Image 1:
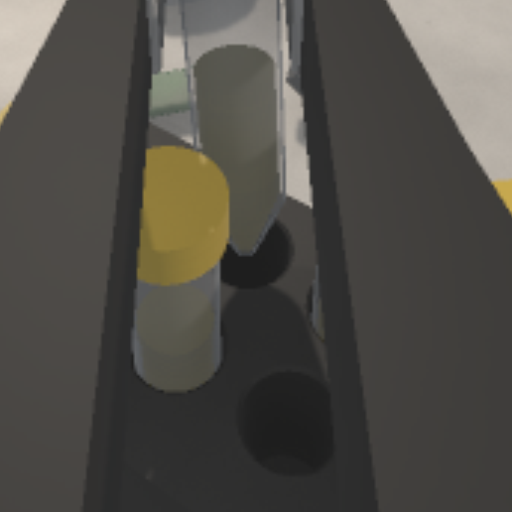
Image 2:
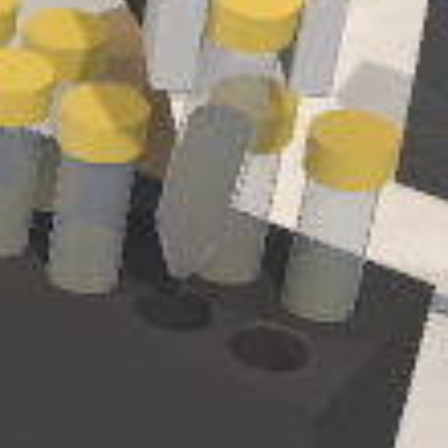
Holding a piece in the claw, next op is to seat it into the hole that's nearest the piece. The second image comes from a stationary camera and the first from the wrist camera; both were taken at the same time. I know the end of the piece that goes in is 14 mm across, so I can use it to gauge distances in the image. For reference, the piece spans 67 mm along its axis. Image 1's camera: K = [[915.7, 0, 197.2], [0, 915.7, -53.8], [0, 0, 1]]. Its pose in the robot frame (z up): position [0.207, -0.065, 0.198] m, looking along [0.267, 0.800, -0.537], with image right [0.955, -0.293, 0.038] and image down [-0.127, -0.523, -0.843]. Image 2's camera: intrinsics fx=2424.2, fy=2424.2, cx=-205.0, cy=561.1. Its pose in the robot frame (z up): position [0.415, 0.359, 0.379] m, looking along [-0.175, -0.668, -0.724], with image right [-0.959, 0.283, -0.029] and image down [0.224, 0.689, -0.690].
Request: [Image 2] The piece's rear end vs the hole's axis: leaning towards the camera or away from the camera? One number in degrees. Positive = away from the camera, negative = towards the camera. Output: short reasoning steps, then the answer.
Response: Tip at (179, 273)
50 mm back along its center line: (234, 67)
If it were straight, that would be at (217, 44)
The difference has a component of 17.7 px towards the camera
At about 2.72 px/mm, that's 17.7 / 2.72 = 6.5 mm
Its rear end leans asin(6.5 / 50) = 7° that way, so its tip points away from the camera
Final answer: -7
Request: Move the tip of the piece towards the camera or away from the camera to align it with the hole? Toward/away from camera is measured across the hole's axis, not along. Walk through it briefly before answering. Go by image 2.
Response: Image 2: tip at (179, 273), hole at (174, 307)
Image 1: tip at (245, 248), hole at (247, 247)
Let g be the gap along the axis, d the offset away from image 2's camera, and s the offset to the right in image 2
s ≈ -0.3 mm
In image 2 it looks 6.6 mm out along the axis: 0.83 g + 0.56 d = 6.6
In image 1 it looks -0.1 mm out along the axis: 0.56 g - 0.82 d + 0.12 s = -0.1
Solving: g = 5.4 mm, d = 3.8 mm
Final answer: towards
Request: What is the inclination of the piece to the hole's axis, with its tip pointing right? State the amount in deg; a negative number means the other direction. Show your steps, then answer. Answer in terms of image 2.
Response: Tip at (179, 273)
50 mm back along its center line: (234, 67)
If it were straight, that would be at (217, 44)
The difference has a component of 20.6 px right
At about 5.62 px/mm, that's 20.6 / 5.62 = 3.7 mm
Its rear end leans asin(3.7 / 50) = 4° that way, so its tip points left
Final answer: -4
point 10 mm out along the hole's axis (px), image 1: (247, 212)
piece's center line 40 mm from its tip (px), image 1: (233, 52)
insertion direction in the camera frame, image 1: [0.03, 0.79, 0.61]
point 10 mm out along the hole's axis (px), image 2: (182, 264)
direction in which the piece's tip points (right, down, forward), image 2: [-0.08, 0.65, 0.76]
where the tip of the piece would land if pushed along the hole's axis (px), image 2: (175, 296)
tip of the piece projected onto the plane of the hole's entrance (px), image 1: (245, 267)
